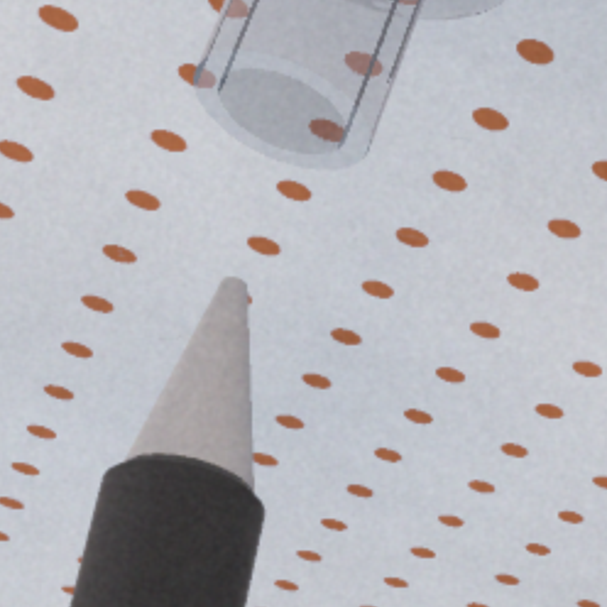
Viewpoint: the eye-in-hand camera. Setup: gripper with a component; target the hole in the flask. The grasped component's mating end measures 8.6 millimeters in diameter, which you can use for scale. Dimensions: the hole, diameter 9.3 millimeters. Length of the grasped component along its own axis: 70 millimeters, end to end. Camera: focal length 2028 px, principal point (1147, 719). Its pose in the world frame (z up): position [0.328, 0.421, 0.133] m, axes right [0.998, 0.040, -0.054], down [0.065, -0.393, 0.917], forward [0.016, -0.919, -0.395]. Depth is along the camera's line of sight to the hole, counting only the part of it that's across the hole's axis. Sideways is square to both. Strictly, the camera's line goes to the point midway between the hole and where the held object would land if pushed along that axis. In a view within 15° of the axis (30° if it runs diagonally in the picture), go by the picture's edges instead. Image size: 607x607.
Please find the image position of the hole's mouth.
(283, 112)

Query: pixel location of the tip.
(234, 283)

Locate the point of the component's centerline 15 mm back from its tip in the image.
(192, 464)

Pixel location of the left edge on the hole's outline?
(219, 83)

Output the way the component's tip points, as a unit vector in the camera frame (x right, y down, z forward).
[0.02, -0.92, 0.40]

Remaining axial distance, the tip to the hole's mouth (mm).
15.1 mm

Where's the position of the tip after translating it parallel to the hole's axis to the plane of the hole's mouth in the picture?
(298, 121)

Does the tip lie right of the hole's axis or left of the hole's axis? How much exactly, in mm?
1.2 mm right

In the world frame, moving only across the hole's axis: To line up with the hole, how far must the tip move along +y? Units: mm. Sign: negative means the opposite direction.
0.8

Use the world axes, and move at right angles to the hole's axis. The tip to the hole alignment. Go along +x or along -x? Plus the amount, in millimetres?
0.9 mm -x

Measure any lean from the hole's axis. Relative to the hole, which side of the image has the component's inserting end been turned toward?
Left

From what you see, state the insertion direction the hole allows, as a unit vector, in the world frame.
[0.08, -0.03, -1.00]

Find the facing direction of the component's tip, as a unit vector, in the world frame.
[-0.04, 0.00, -1.00]
